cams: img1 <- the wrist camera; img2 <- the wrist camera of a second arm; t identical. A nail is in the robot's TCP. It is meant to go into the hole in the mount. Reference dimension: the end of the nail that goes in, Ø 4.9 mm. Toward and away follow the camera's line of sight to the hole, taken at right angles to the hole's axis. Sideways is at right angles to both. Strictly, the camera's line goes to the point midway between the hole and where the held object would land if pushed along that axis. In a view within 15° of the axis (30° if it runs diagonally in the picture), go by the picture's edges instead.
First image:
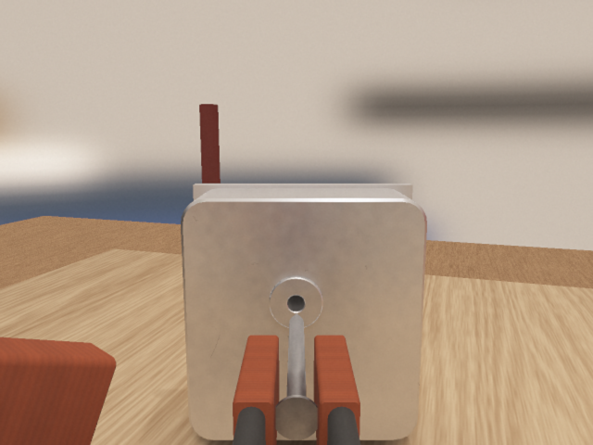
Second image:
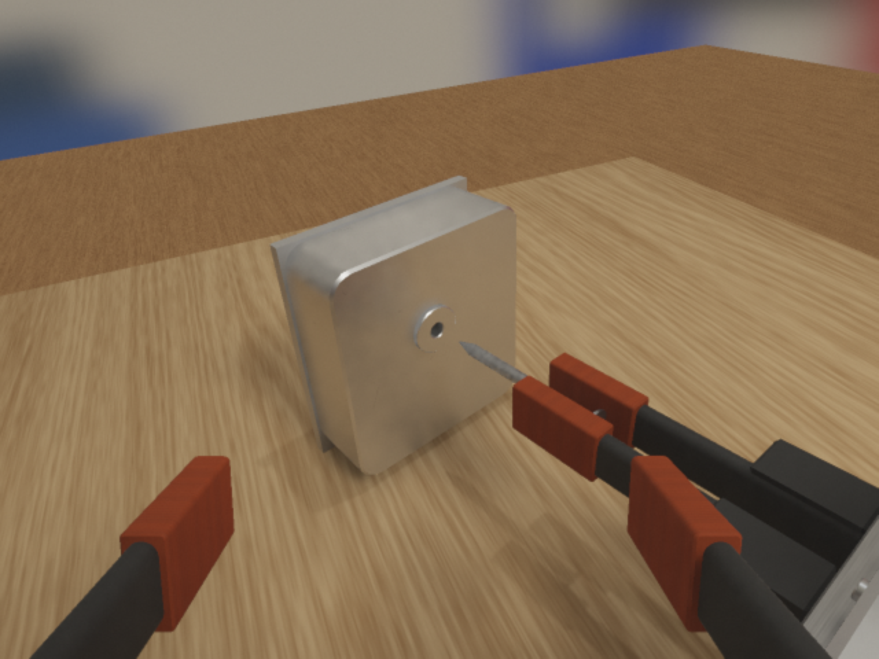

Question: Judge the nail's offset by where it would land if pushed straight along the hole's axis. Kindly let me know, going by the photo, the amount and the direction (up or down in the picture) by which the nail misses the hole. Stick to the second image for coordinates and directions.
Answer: Up, 1 mm
